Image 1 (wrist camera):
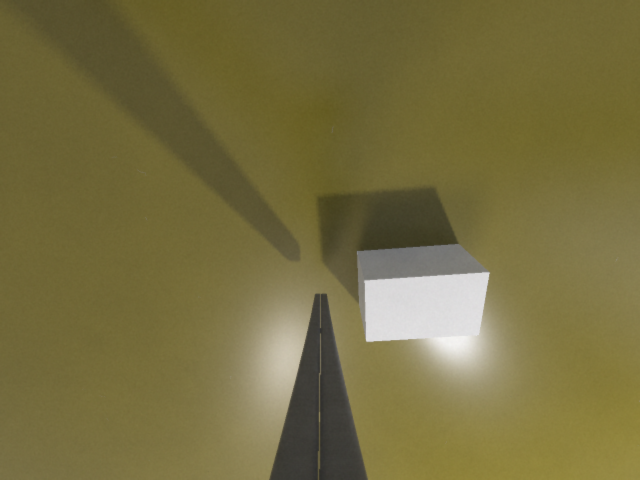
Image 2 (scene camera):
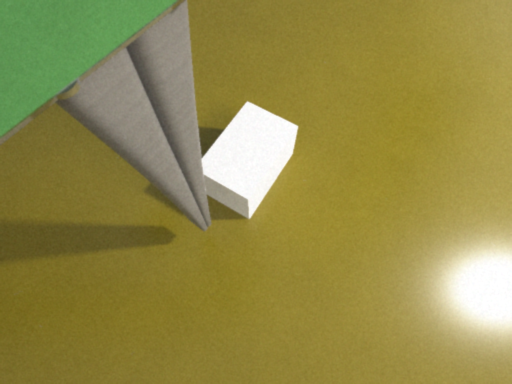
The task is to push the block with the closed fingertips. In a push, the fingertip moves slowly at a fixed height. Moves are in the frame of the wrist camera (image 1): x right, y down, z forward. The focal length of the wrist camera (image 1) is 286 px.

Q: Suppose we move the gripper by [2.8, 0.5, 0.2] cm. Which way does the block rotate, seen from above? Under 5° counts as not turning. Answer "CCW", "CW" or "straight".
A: CCW

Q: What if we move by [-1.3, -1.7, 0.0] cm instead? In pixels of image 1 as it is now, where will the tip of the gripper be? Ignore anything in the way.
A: [295, 267]

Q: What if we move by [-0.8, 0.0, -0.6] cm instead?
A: [305, 303]
